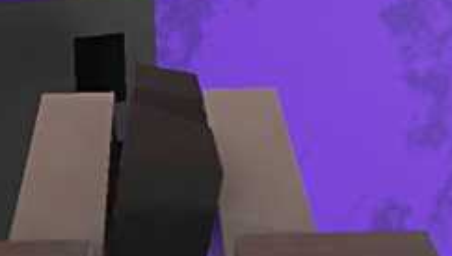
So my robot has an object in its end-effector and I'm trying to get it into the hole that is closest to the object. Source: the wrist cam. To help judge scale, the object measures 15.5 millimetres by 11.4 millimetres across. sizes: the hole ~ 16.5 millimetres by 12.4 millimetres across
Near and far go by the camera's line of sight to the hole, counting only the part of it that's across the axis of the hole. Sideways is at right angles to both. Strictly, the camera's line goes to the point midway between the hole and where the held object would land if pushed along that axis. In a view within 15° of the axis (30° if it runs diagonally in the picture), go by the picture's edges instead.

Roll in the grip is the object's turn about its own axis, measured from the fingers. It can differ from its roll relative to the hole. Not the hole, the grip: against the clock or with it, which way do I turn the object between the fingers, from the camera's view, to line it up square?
against
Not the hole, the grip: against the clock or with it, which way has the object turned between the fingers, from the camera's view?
with
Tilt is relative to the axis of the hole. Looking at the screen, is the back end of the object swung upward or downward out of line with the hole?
downward
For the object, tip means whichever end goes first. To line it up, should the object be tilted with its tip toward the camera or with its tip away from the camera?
Tilt it 22° with its tip toward the camera.
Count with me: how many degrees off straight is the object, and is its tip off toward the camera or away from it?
22 degrees, away from the camera.
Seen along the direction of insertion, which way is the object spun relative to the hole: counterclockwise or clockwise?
It's spun clockwise.
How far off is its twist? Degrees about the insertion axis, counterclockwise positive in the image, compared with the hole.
-12
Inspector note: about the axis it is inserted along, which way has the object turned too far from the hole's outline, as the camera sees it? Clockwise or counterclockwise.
clockwise
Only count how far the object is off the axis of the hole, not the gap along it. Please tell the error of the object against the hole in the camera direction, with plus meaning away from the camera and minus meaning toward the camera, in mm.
+2 mm
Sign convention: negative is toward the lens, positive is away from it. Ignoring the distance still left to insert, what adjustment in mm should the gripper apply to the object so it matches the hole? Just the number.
-2
